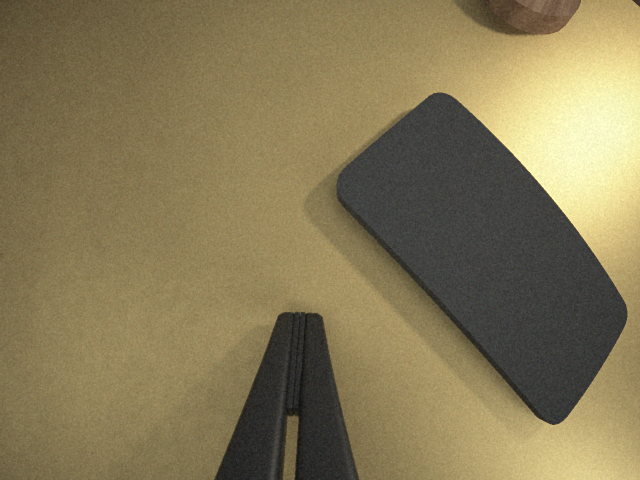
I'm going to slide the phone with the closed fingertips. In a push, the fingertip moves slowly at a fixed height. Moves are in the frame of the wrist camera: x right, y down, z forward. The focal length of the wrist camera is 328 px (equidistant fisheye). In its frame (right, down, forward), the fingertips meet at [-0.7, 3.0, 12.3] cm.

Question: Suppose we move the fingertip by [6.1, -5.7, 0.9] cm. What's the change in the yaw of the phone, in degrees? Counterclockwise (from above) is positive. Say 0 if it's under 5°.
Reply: -26
